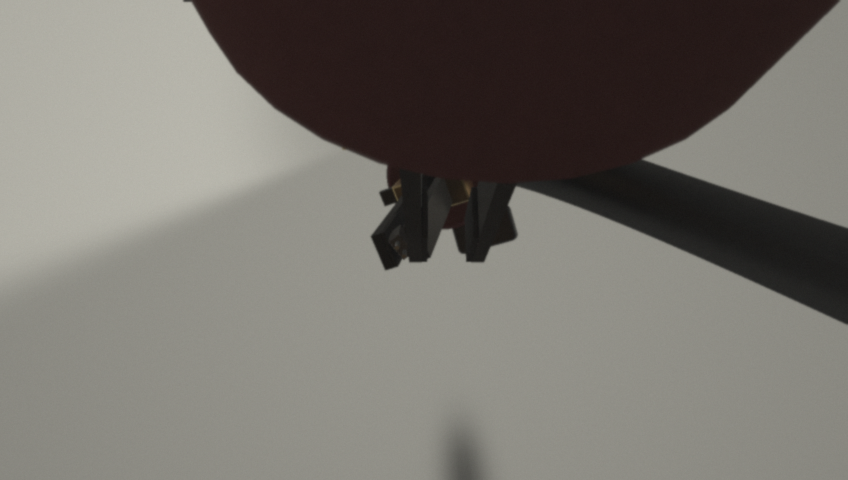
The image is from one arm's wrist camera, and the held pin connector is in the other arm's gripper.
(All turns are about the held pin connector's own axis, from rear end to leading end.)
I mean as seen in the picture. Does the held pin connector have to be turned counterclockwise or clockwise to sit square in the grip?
clockwise

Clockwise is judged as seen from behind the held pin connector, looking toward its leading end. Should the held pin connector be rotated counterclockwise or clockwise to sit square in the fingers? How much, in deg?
counterclockwise, 18°

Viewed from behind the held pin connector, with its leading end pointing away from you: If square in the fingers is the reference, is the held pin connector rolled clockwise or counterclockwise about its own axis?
clockwise

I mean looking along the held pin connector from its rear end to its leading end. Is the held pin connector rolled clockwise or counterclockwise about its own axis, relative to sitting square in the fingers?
clockwise
